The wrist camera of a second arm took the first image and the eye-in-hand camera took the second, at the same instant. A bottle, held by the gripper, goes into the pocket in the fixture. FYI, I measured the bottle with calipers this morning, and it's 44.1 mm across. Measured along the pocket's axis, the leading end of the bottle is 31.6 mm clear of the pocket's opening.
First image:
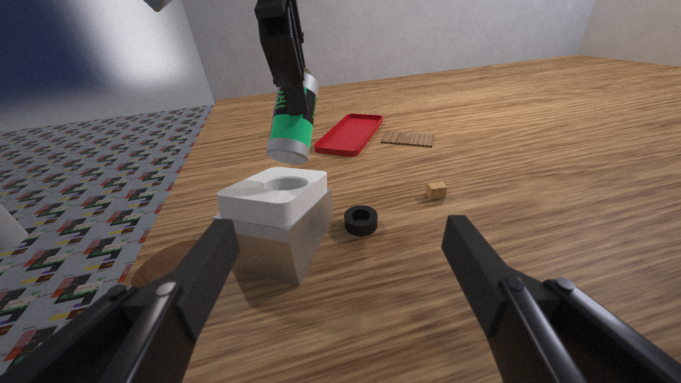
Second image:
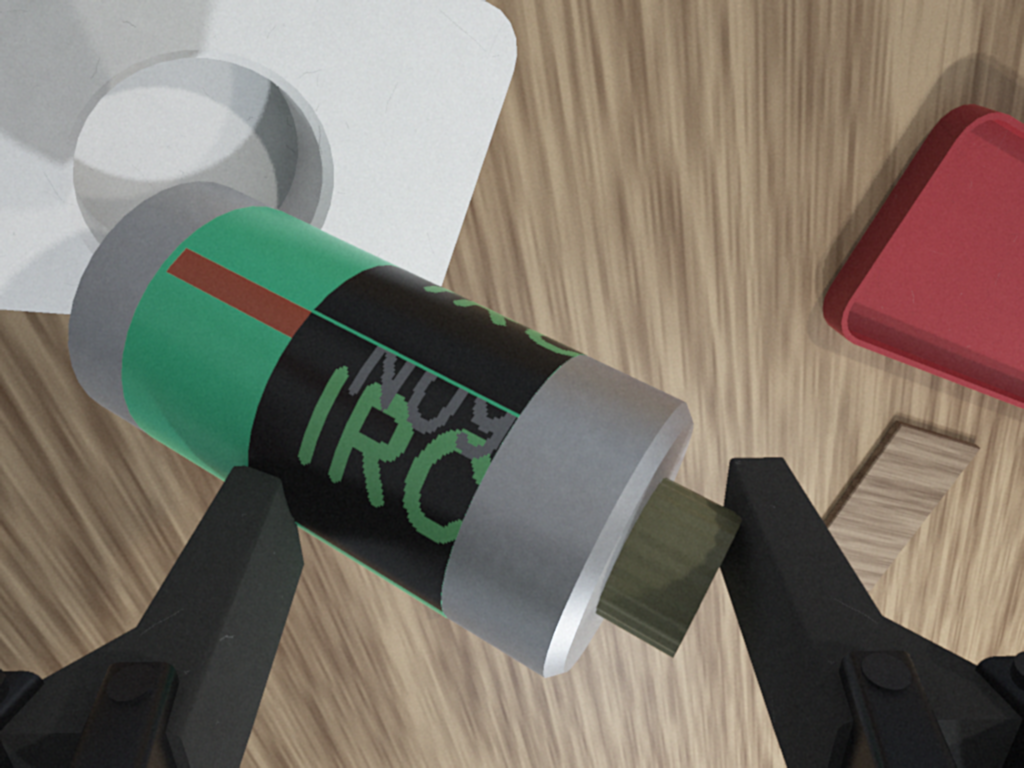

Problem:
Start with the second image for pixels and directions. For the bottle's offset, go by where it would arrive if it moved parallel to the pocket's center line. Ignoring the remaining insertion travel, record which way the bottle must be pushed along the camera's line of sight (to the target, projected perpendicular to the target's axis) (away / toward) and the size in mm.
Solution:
Toward, 2 mm
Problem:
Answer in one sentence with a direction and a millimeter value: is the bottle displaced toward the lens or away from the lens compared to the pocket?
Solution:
It is displaced 2 mm away from the lens.
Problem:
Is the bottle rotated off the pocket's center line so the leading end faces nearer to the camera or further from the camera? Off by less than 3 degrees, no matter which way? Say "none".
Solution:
nearer
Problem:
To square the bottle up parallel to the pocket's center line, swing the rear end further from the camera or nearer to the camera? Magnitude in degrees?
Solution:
17 degrees nearer
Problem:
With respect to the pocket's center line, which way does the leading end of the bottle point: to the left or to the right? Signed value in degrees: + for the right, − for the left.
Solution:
-27
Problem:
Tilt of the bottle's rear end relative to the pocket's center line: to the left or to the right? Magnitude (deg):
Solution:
27 degrees right
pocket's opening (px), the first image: (285, 182)
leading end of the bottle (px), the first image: (287, 158)
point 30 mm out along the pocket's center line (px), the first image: (283, 156)
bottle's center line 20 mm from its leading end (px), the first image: (290, 140)
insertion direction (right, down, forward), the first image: [-0.01, 0.94, 0.34]
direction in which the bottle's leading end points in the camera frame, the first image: [-0.11, 0.97, -0.20]
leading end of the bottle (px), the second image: (171, 297)
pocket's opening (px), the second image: (209, 185)
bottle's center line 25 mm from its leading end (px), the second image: (280, 355)
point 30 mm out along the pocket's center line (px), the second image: (247, 246)
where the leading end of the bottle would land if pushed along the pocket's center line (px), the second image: (139, 225)
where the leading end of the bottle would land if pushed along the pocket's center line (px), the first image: (288, 186)
